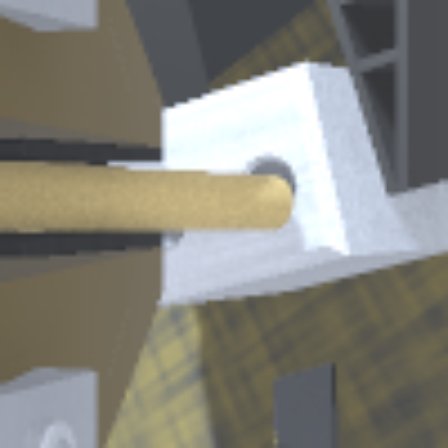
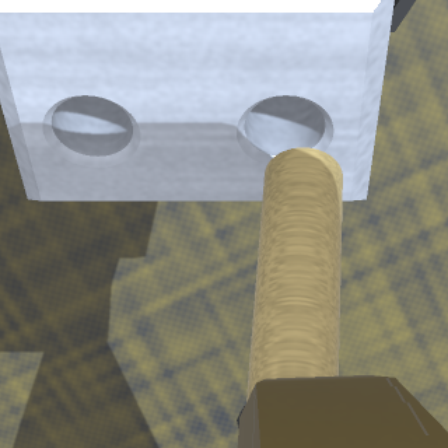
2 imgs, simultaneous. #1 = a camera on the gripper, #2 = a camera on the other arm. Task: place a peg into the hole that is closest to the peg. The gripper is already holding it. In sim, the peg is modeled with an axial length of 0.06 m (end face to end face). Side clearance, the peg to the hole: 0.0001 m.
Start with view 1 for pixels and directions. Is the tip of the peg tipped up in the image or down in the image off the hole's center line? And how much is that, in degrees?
1° down
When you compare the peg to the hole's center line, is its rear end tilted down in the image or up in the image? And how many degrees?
1° up
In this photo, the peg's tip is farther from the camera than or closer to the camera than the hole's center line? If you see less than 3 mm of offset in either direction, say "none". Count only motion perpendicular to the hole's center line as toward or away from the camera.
none
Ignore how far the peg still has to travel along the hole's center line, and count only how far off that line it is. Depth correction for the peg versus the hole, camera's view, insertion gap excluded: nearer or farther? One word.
farther
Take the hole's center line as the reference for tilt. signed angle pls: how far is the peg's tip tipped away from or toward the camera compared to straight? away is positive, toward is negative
-4°
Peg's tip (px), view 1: (269, 203)
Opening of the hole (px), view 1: (267, 189)
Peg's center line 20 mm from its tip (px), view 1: (167, 200)
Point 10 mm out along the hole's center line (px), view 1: (224, 188)
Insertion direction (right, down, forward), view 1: [0.58, 0.00, 0.82]
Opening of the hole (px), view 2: (284, 133)
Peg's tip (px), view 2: (303, 177)
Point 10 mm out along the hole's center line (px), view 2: (286, 222)
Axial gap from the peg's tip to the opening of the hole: 3.1 mm
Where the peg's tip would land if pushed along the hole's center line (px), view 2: (302, 151)
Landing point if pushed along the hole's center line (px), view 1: (282, 202)
